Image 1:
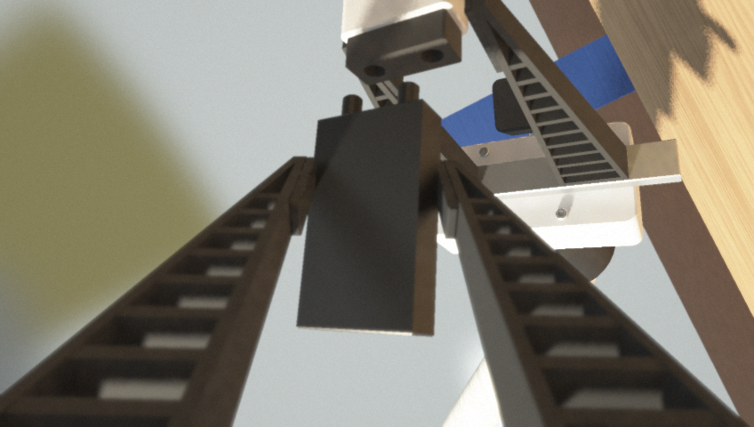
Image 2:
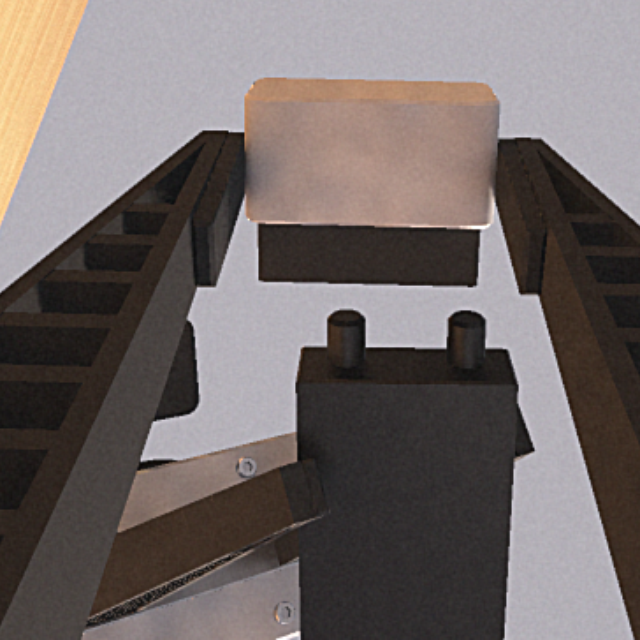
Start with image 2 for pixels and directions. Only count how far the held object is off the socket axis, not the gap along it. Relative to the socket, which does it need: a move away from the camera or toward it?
toward
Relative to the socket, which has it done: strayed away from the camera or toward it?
away
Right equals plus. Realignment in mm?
-5.4 mm
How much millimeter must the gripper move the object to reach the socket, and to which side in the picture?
5.4 mm to the left
